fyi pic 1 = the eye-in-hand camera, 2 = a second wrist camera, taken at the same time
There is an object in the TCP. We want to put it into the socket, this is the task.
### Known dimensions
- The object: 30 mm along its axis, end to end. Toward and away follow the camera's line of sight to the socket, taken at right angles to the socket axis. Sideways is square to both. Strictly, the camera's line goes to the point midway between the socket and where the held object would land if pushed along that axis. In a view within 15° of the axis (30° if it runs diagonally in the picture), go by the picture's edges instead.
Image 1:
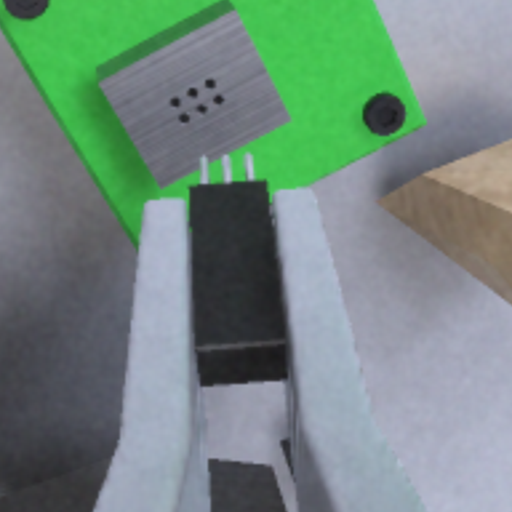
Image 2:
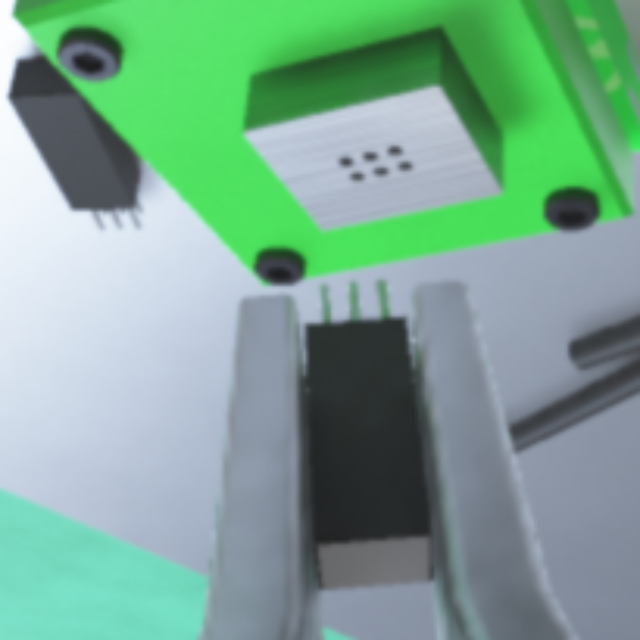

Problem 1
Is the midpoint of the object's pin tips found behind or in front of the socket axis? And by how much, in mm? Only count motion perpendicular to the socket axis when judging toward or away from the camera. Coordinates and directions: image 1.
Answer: 3 mm behind

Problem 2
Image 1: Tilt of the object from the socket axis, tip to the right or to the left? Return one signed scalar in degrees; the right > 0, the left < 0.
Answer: 12

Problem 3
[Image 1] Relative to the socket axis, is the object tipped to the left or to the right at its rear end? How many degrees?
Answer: 12 deg left

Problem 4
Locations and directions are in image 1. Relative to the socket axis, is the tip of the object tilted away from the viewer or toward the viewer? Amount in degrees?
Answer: 14 deg toward

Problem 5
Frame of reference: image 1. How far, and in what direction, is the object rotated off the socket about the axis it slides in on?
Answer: 21 degrees clockwise

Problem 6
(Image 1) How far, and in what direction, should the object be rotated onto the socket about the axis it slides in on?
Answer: 21 degrees counterclockwise
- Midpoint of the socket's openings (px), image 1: (197, 101)
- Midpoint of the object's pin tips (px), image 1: (226, 166)
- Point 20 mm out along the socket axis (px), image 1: (221, 158)
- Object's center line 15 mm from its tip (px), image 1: (233, 257)
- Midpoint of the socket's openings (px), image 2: (376, 164)
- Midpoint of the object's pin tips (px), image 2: (353, 296)
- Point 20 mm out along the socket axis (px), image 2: (363, 345)
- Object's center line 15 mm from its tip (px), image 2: (363, 419)
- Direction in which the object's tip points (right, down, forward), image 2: [-0.07, -0.71, 0.70]
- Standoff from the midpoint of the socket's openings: 17 mm
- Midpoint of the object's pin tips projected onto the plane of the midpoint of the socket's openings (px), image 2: (364, 147)
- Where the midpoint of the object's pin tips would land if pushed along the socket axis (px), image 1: (206, 118)

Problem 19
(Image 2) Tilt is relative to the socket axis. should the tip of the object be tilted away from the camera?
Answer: no

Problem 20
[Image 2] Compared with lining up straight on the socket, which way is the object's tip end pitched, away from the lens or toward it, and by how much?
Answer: Away from the lens, 17°
